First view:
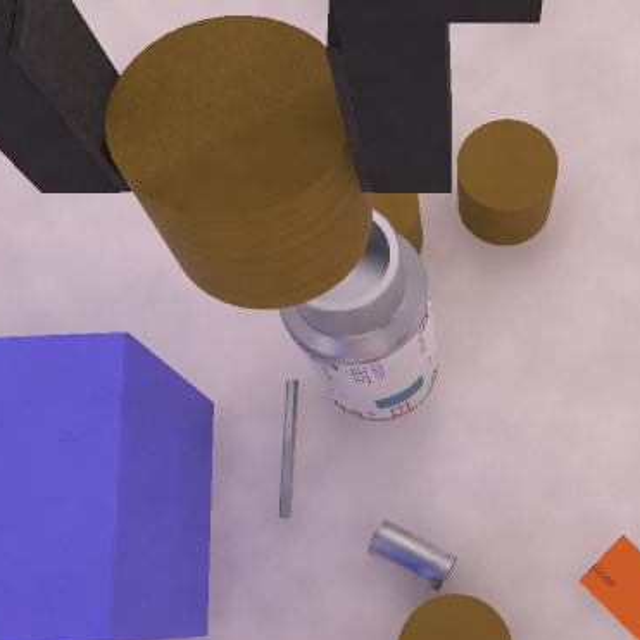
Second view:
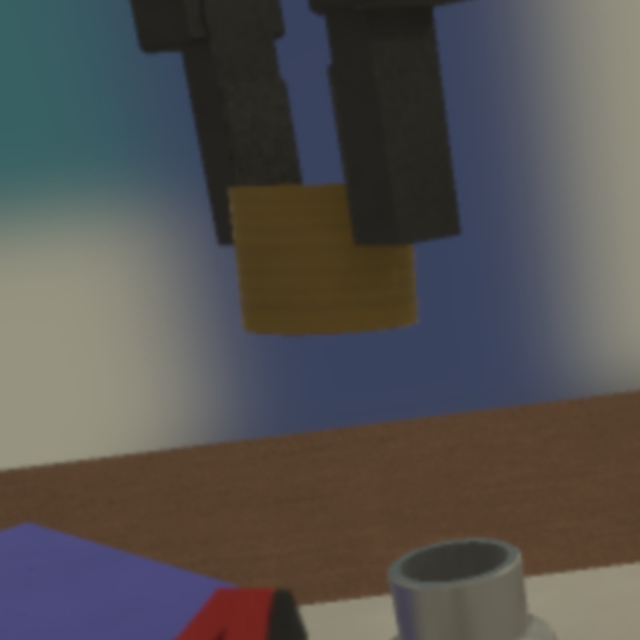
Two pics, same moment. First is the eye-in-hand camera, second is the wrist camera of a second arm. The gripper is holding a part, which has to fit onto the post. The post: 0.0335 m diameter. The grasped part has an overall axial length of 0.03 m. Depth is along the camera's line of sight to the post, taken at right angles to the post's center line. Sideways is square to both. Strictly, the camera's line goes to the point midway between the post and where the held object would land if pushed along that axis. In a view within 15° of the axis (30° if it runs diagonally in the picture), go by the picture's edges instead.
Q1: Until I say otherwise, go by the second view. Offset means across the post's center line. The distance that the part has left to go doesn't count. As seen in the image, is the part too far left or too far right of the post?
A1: Too far left
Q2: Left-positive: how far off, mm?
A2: 19.3 mm
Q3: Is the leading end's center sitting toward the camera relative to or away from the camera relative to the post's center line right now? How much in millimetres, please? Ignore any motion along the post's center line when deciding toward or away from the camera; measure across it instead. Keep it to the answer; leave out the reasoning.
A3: toward, 11.4 mm
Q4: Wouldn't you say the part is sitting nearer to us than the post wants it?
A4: Yes
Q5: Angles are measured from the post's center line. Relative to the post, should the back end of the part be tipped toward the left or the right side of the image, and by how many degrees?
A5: Toward the left side, 5 degrees
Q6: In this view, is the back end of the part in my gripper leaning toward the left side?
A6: No
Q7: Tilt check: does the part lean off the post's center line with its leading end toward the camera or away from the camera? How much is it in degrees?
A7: toward, 3°
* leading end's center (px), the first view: (272, 220)
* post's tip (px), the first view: (339, 255)
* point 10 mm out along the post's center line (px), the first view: (333, 239)
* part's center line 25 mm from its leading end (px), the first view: (238, 132)
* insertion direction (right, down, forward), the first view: [0.00, 0.23, 0.97]
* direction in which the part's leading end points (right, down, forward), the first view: [-0.01, 0.33, 0.94]
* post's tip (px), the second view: (454, 561)
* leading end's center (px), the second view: (331, 325)
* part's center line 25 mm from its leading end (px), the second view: (322, 208)
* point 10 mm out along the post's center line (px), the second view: (448, 523)
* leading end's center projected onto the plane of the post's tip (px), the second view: (378, 589)
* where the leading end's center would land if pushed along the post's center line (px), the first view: (329, 332)
